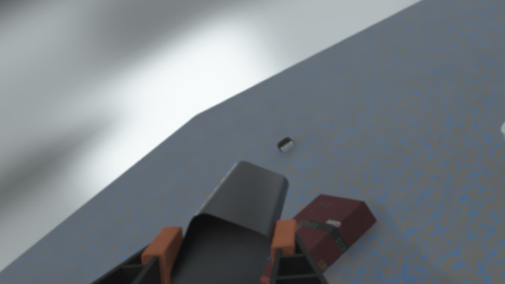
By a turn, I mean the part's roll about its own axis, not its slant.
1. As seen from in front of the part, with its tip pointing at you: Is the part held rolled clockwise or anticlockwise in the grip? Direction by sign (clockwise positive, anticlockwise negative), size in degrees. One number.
-25
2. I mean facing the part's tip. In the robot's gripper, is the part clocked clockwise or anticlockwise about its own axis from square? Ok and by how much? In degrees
Anticlockwise, 25 deg
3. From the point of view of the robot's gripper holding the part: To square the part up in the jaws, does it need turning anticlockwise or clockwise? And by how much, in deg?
Anticlockwise, 25 deg
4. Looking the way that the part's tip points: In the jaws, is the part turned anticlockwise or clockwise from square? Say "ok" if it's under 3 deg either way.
Clockwise
